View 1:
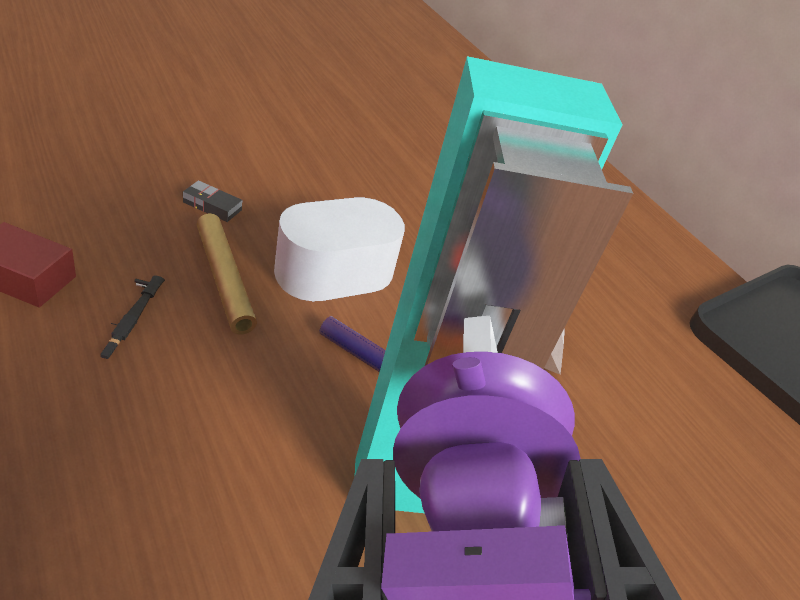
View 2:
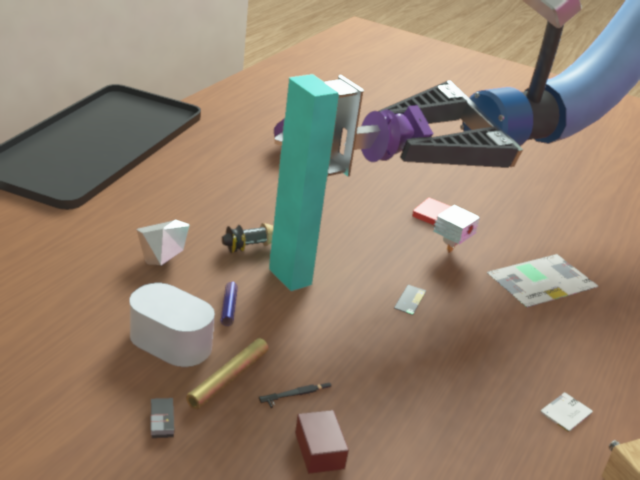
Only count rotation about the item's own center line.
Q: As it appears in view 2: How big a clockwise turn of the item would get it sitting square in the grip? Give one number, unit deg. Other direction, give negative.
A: -13
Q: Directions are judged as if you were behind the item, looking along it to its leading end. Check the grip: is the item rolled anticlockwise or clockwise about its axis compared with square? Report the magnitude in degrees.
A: anticlockwise, 13 degrees
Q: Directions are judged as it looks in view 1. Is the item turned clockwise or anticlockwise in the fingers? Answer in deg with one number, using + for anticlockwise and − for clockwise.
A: 13
